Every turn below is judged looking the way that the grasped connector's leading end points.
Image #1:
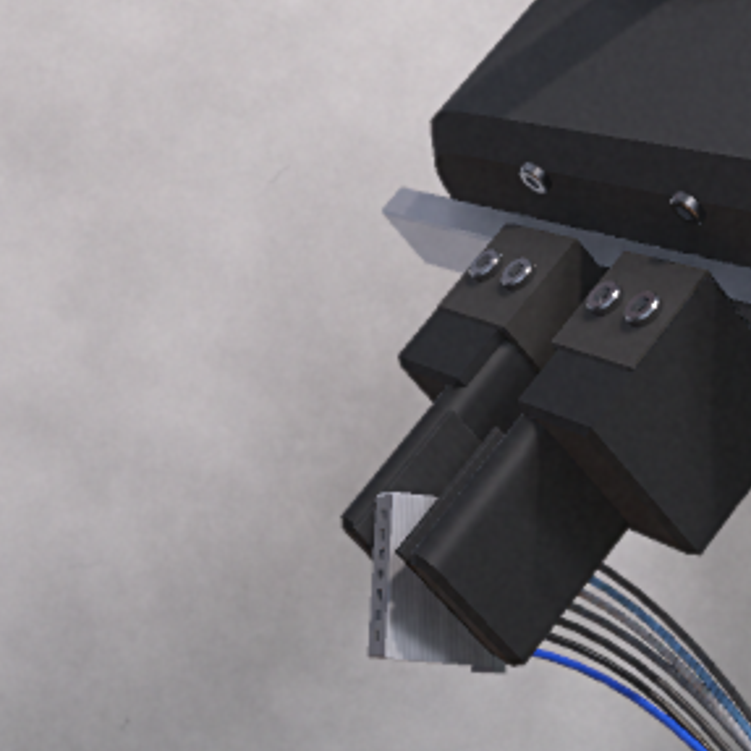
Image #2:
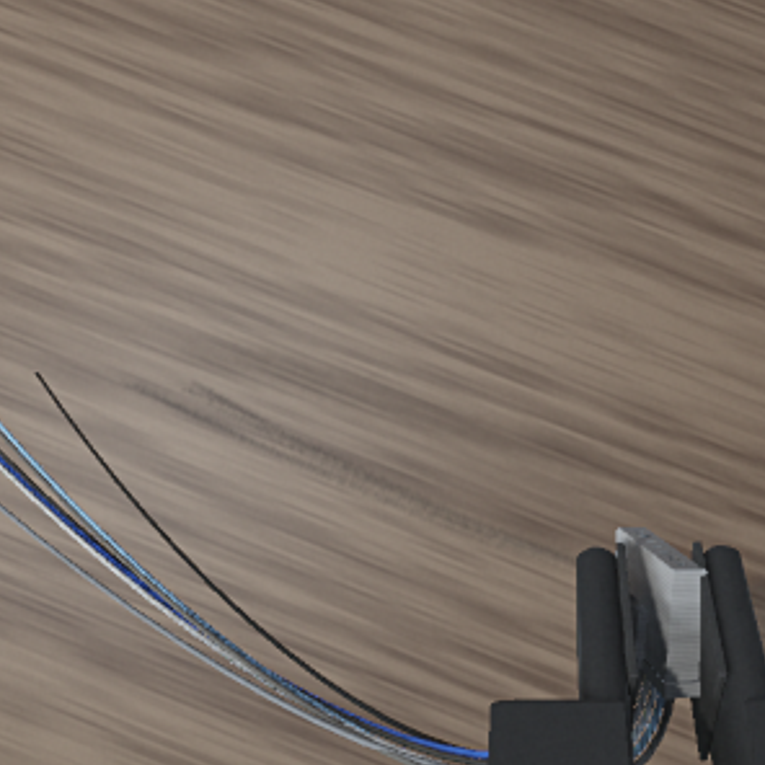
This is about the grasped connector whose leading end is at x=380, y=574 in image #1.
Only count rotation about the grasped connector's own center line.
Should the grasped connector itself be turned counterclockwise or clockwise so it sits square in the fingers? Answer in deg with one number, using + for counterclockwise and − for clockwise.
17.0

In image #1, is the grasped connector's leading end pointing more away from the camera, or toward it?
toward

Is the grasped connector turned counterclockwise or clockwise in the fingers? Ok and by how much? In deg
clockwise, 17.0°
